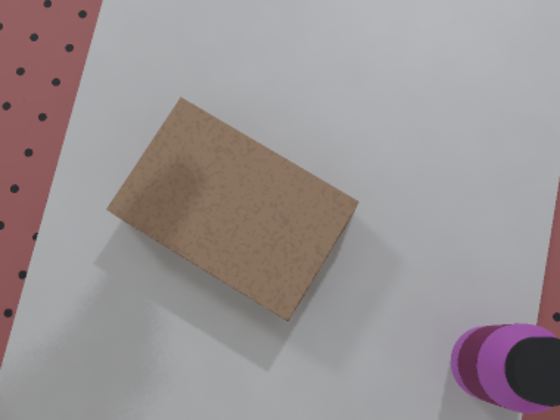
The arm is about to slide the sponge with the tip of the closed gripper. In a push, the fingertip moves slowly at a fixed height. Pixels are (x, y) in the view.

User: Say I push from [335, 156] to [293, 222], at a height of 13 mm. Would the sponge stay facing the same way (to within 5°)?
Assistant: No
